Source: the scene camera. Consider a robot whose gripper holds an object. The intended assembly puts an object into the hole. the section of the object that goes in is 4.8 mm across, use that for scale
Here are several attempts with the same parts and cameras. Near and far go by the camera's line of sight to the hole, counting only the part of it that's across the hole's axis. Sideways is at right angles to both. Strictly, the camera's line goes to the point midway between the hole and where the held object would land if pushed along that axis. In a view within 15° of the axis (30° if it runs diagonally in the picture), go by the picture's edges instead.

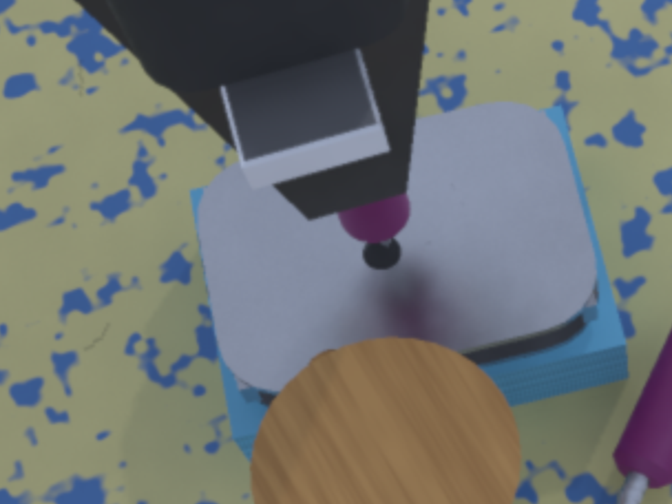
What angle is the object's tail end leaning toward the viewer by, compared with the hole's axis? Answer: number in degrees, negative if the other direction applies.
0
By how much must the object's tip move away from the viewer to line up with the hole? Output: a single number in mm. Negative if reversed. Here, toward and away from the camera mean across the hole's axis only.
0.0
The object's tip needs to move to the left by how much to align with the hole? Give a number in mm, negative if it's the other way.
1.4

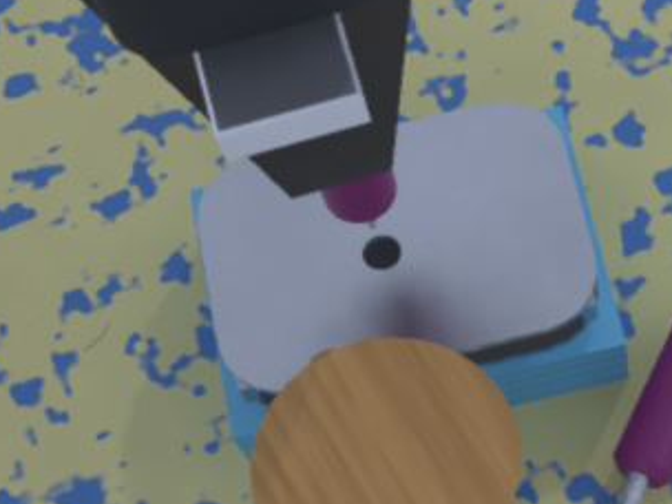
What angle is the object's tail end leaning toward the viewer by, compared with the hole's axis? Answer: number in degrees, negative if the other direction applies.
0
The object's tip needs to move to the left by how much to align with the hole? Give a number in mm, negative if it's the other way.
0.1

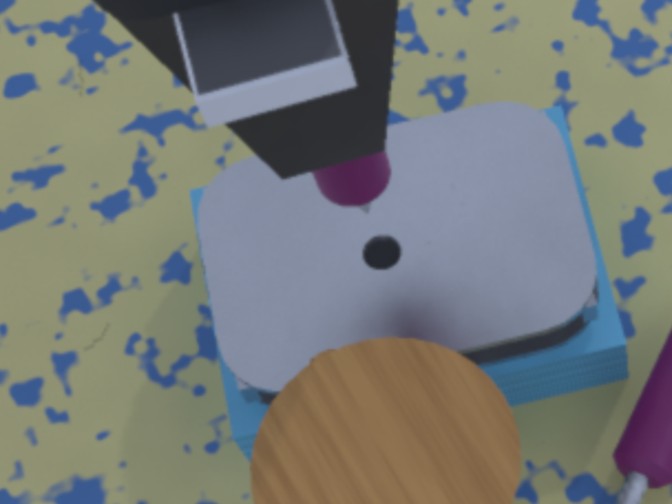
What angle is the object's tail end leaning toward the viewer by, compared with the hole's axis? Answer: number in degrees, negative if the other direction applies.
0
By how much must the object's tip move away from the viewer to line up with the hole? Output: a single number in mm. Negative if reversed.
0.0
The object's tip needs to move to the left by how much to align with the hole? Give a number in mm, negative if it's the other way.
0.0

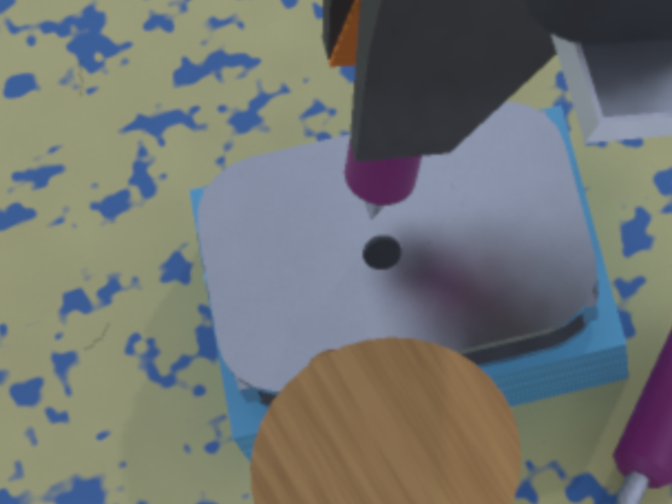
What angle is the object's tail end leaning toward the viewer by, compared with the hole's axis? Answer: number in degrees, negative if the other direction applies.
-1
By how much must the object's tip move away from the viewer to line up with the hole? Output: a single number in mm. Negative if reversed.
-5.3

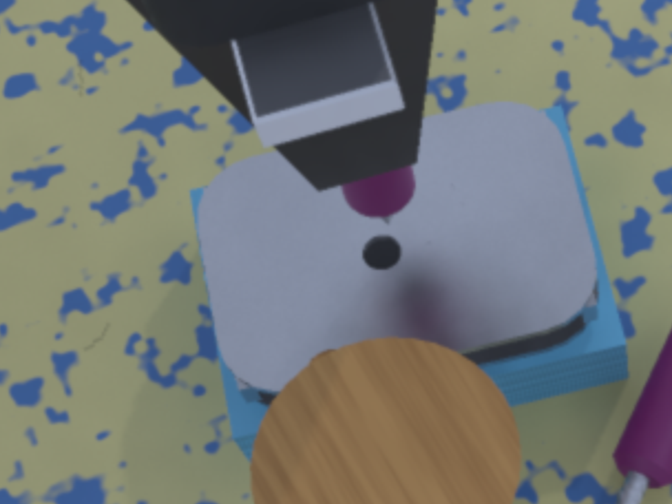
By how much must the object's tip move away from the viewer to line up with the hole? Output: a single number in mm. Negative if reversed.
-1.8
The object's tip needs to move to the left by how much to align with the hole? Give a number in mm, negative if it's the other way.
3.0

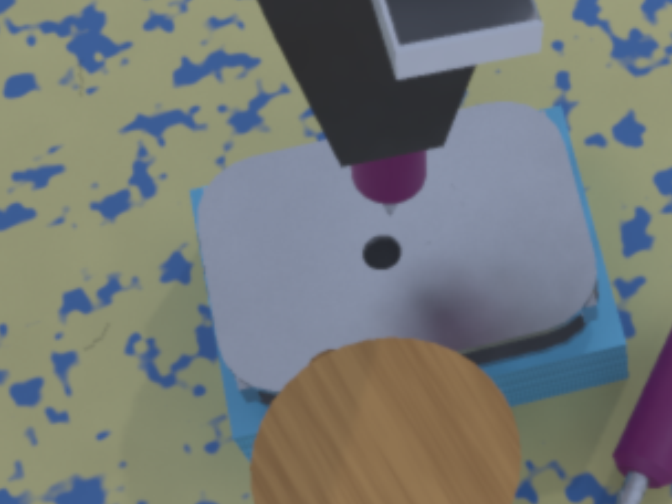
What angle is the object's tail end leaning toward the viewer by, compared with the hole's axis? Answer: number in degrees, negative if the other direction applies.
0
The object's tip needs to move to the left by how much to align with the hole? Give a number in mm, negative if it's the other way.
3.9
